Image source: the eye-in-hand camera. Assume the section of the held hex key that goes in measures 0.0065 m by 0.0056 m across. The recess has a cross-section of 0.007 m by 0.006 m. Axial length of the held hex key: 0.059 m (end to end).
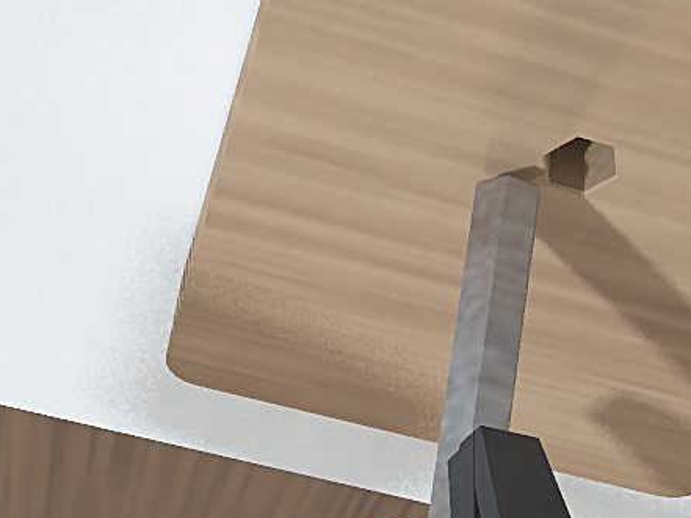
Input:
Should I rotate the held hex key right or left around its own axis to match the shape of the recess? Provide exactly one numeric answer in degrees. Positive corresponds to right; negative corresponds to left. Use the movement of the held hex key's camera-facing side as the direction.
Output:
-8
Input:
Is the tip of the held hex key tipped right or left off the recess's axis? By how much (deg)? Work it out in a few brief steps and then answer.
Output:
Tip at [508, 190]
20 mm back along its center line: [480, 393]
If it were straight, that would be at [500, 367]
The difference has a component of 21.5 px left
At about 11.77 px/mm, that's 21.5 / 11.77 = 1.8 mm
Its back end leans asin(1.8 / 20) = 5° that way, so its tip points right
Final answer: right, 5 degrees
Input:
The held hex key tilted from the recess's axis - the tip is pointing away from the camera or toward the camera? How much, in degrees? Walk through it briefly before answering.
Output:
Tip at [508, 190]
20 mm back along its center line: [480, 393]
If it were straight, that would be at [500, 367]
The difference has a component of 32.7 px away from the camera
At about 6.77 px/mm, that's 32.7 / 6.77 = 4.8 mm
Its back end leans asin(4.8 / 20) = 14° that way, so its tip points toward the camera
Final answer: toward, 14 degrees
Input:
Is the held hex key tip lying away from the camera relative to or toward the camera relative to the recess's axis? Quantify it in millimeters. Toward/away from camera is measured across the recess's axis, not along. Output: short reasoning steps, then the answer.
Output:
Tip at [508, 190], recess at [581, 166]
Gap along the axis ≈ 2.0 mm
Pushed straight in, it lands at [508, 174]
Its miss has a component of 5.4 px away from the camera
Scale that way ≈ 7.87 px/mm
Offset = 5.4 / 7.87 = 0.7 mm
Final answer: away, 0.7 mm
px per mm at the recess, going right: 11.3
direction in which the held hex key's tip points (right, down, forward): [0.17, -0.95, 0.25]
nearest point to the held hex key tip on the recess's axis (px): [580, 183]
